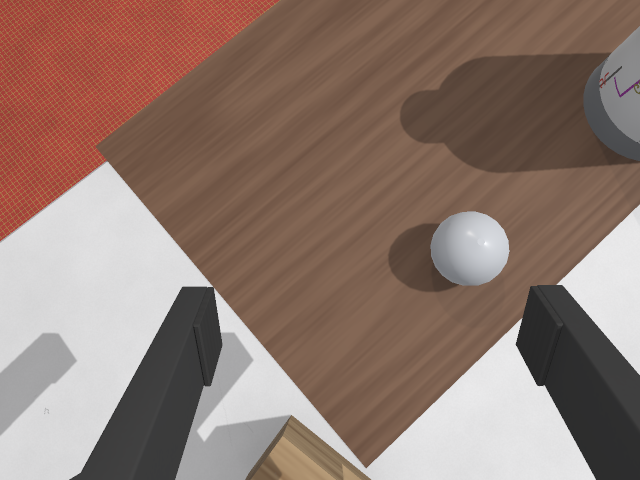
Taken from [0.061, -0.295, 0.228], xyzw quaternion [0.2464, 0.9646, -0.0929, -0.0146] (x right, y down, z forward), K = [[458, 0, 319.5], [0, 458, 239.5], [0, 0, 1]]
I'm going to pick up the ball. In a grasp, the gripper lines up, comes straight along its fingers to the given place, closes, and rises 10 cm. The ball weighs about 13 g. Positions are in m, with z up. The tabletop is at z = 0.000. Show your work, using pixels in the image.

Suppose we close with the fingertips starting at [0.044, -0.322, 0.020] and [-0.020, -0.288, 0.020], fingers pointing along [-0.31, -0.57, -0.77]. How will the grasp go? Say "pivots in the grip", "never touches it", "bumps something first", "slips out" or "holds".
Open fingertips: [332, 255] and [492, 254]
Their height above the table: 0.020 m
Way in: a finger hits the ball at [500, 265].
Answer: bumps something first
